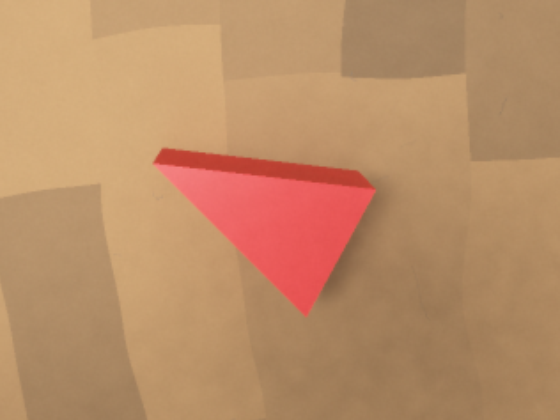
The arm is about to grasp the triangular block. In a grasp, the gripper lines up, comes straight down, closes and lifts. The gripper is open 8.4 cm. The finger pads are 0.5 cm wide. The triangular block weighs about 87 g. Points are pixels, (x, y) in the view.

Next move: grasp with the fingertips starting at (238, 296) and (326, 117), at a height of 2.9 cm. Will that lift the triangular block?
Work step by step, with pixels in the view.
Way in: clear.
The fingers overlap it by 0.9 cm from their tips.
Width at the pads: 4.1 cm
Once gripped, the pads press on it about 20° from head-on.
Weight: about 87 g
Center of mass: (275, 212), 0.1 cm horizontally from the middle of where it's gripped
The pads can hold that.
Answer: Yes.
